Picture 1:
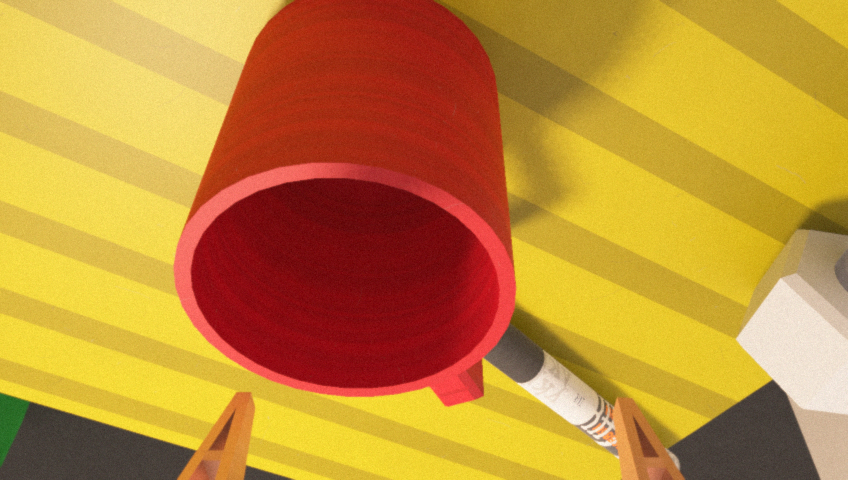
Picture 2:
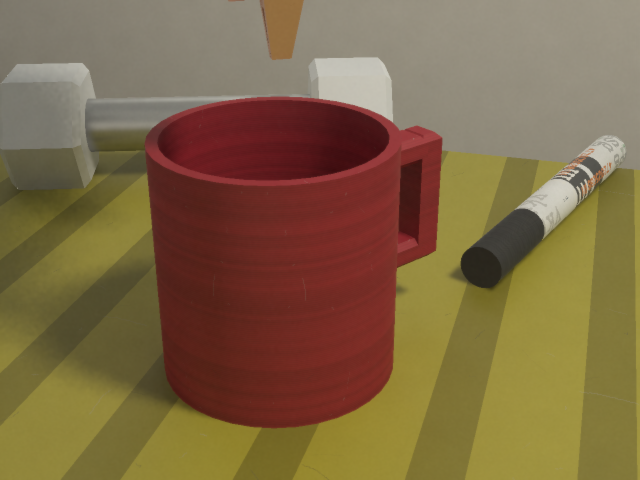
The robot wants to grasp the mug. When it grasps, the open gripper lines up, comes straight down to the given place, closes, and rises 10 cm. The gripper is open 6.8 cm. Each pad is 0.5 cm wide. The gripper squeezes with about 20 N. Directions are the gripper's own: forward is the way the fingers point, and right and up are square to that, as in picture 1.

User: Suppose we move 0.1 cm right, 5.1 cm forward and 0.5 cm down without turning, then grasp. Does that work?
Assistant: Yes

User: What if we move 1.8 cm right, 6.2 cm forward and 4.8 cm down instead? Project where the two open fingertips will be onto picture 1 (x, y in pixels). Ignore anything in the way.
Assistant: [380, 317] and [614, 321]

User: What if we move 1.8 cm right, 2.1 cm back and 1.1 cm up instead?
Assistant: [329, 471] and [760, 478]

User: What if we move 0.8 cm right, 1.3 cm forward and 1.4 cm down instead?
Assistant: [310, 390] and [629, 394]
